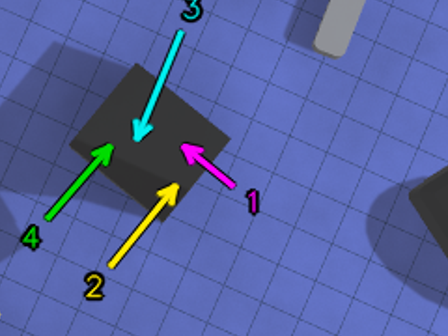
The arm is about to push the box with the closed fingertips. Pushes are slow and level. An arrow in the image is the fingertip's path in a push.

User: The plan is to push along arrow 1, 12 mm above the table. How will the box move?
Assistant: It slides, and turns counterclockwise by about 10° (seen from above).
